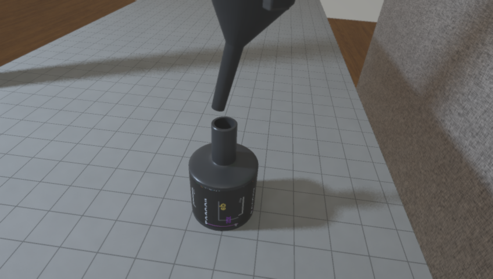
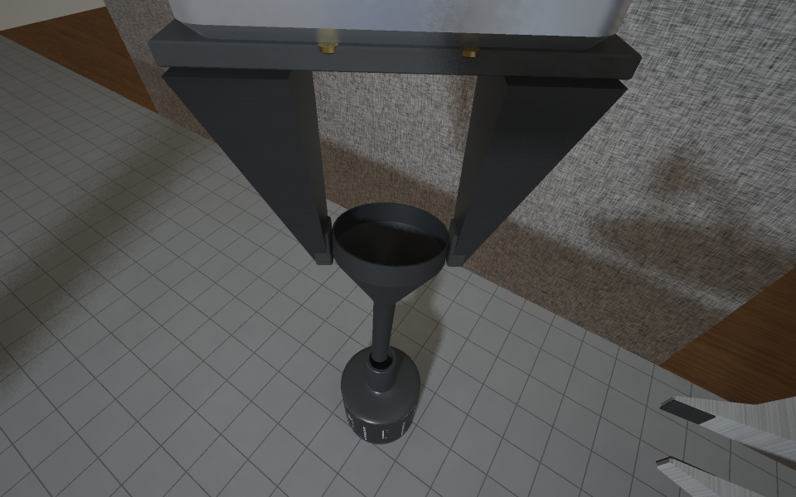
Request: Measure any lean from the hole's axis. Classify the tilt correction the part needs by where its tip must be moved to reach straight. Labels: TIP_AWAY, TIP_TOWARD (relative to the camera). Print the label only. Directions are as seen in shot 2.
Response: TIP_AWAY
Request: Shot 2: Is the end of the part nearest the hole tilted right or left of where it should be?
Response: left
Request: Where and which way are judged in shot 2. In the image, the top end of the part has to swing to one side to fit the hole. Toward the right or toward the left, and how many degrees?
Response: Toward the left, 3°
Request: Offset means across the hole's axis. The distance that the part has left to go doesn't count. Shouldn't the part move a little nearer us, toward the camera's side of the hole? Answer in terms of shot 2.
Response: No
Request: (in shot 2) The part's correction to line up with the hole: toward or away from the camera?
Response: Away
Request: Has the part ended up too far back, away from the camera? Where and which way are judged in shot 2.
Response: No
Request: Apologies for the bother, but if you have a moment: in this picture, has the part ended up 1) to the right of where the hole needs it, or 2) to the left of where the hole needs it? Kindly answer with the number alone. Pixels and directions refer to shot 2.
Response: 2
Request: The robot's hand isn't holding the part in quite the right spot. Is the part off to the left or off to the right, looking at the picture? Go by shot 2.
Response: It's off to the left.
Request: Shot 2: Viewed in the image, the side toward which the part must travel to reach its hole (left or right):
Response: Right
